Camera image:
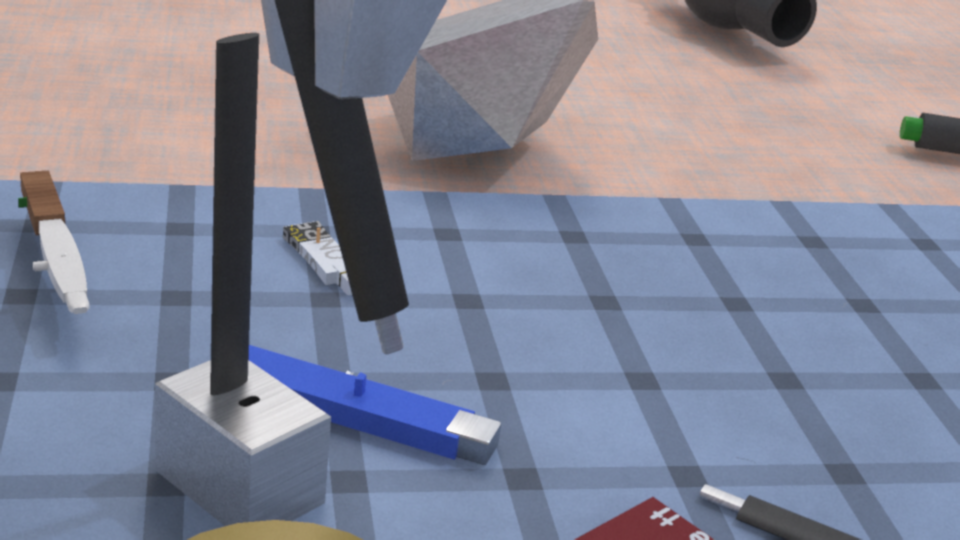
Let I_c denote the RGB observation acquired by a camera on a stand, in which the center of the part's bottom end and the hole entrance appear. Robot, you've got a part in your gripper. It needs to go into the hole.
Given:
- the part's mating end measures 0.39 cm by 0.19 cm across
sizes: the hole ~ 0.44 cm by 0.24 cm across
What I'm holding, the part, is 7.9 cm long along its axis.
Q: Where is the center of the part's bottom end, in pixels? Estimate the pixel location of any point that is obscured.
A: (393, 348)
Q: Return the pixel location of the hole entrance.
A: (249, 401)
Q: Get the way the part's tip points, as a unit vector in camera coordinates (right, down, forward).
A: [0.13, 0.74, 0.67]
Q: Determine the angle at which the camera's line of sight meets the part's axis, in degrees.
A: 46
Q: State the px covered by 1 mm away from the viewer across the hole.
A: 3.1
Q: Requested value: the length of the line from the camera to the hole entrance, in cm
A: 25.9 cm
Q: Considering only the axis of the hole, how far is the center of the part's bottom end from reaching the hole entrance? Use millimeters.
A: 23.7 mm
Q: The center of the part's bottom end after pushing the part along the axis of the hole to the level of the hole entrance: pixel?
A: (382, 459)
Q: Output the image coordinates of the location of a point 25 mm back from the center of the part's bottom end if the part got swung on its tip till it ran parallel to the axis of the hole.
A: (405, 219)
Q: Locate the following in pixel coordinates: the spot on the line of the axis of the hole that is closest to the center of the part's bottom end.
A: (253, 292)
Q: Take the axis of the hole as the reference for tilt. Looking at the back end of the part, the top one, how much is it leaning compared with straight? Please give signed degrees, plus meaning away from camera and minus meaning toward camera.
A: -13°
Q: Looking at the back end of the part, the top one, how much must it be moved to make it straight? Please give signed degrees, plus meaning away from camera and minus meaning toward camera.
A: +13°
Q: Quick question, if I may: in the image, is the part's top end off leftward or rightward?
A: It is off 14° leftward.
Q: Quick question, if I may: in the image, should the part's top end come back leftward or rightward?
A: It should come back 14° rightward.
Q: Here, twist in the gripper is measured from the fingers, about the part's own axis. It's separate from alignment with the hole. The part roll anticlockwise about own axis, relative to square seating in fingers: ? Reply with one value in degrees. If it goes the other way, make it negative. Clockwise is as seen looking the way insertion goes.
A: -28
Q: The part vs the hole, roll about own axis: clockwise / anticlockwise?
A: Clockwise
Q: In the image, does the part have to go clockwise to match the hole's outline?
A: No.
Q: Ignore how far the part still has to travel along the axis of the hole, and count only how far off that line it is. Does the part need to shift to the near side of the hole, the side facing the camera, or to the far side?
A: far
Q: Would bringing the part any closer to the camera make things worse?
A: Yes
